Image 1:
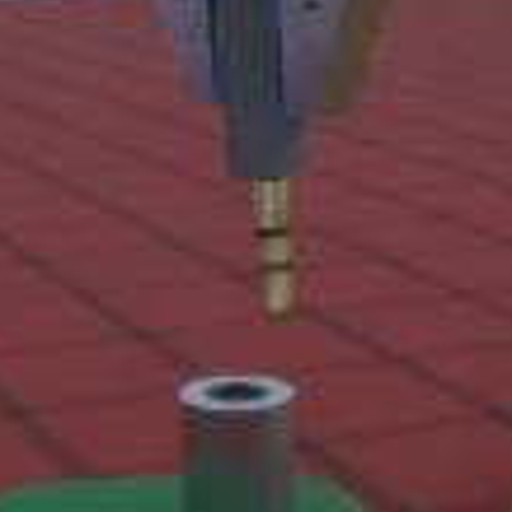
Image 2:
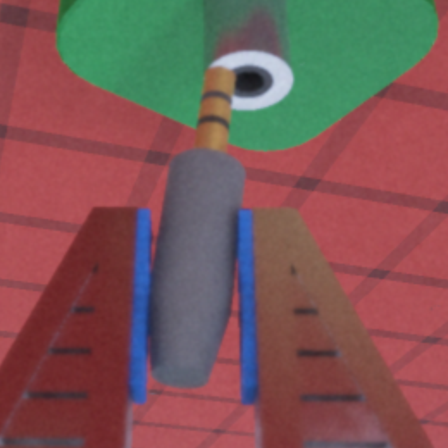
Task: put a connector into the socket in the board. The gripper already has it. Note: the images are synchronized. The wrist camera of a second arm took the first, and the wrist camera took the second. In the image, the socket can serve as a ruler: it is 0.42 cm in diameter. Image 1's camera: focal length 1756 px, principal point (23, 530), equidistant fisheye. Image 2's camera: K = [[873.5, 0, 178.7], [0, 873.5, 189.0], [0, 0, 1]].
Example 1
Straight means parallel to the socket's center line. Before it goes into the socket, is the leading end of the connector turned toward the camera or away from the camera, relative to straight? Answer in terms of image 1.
toward

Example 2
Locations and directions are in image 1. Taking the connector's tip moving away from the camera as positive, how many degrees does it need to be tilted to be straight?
6°

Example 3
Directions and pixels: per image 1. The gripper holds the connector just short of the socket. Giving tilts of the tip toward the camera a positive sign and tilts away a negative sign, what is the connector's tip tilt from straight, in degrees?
+6°

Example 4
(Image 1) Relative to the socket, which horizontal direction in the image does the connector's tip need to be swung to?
Left

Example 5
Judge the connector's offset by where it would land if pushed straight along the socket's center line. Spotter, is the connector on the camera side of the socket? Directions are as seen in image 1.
No

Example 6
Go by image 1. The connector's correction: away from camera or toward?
Toward the camera.

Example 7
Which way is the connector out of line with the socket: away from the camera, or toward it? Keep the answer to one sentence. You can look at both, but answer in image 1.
It is out of line away from the camera.

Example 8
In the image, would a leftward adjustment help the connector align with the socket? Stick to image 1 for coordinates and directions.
Yes

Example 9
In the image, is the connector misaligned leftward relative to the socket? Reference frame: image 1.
No
